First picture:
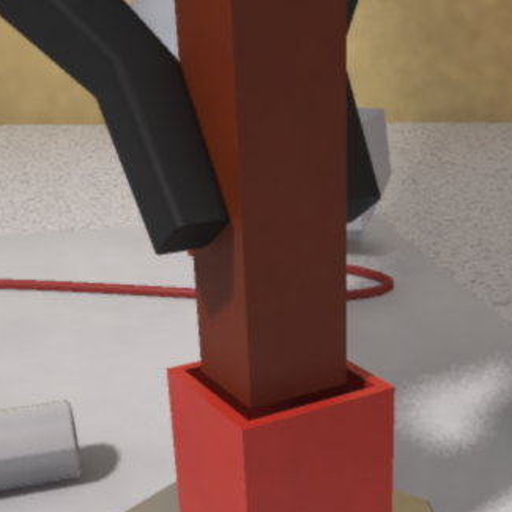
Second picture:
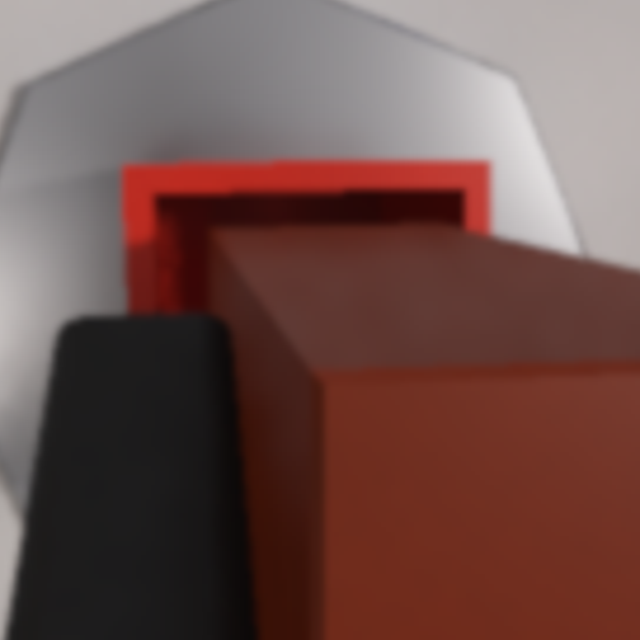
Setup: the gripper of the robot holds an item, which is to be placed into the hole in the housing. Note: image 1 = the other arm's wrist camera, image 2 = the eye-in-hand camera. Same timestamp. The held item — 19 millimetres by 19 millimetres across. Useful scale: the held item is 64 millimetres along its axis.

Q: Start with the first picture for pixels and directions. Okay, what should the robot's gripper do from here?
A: It's lined up and straight, so push it straight in.

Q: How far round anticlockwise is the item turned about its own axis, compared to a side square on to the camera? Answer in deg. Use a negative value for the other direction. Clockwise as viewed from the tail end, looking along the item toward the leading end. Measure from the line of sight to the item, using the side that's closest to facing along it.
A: 28

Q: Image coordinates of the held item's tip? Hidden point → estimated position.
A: (273, 378)

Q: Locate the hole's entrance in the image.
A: (278, 377)

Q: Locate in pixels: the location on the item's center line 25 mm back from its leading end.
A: (267, 241)

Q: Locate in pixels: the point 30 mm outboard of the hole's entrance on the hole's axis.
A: (272, 211)

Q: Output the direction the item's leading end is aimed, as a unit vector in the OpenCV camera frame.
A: [0.00, 0.91, 0.42]

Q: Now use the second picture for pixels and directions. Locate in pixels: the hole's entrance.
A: (313, 346)

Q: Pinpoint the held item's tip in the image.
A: (328, 343)

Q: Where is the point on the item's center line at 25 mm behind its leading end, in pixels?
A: (387, 407)

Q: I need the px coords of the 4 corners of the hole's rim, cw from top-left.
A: (152, 193), (464, 188), (461, 490), (162, 502)

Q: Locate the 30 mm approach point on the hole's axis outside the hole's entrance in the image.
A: (383, 431)

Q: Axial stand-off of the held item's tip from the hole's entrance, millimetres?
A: 0.2 mm

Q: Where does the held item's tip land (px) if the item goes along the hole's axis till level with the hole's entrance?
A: (328, 342)

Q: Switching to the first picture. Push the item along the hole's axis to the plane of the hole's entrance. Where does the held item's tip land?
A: (273, 379)
